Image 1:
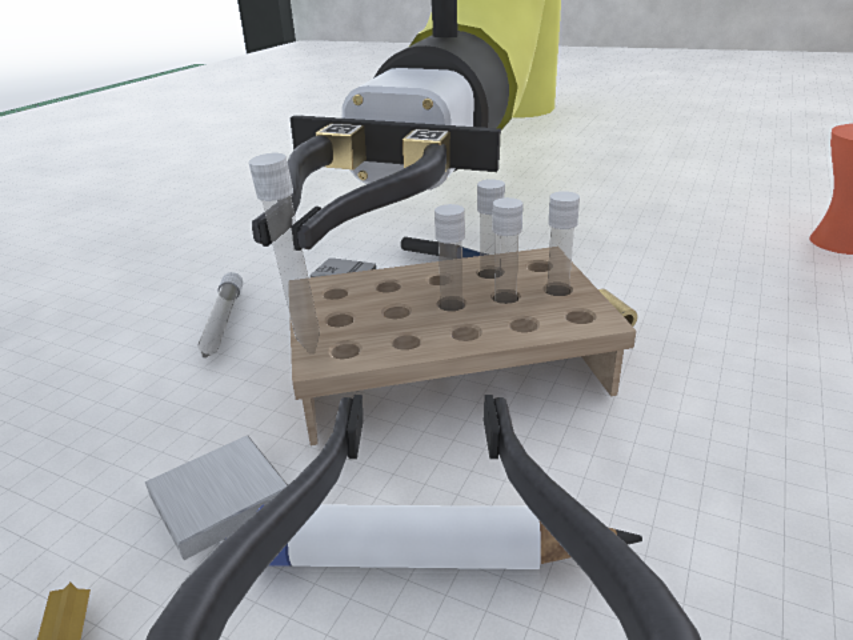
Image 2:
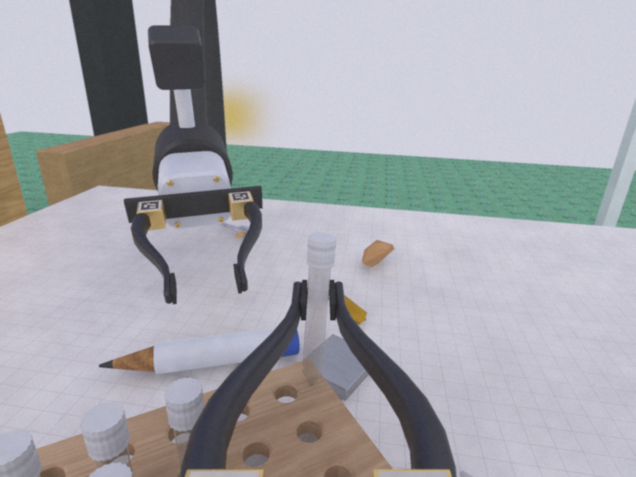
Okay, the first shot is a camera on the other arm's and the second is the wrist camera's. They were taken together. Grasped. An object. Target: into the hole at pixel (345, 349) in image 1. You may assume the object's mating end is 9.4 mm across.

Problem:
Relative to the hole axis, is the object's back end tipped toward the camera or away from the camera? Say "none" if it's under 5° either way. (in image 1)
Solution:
none
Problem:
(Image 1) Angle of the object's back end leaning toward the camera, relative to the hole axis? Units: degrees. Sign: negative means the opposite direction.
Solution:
1
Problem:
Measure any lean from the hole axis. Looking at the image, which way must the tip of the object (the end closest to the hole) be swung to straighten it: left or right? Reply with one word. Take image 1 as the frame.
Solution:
left
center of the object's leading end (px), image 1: (311, 352)
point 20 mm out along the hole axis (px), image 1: (339, 303)
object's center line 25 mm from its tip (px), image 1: (298, 295)
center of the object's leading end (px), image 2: (311, 384)
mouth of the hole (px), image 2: (286, 392)
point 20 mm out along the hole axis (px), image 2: (286, 357)
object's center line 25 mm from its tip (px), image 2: (314, 340)
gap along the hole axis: 0.2 mm
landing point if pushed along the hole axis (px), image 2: (311, 384)
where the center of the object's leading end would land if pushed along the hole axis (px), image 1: (311, 352)
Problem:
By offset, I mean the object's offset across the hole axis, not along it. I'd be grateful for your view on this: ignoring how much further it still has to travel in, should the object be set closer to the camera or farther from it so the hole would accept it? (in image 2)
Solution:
closer
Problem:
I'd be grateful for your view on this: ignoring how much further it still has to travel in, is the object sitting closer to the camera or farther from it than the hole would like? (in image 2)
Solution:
farther
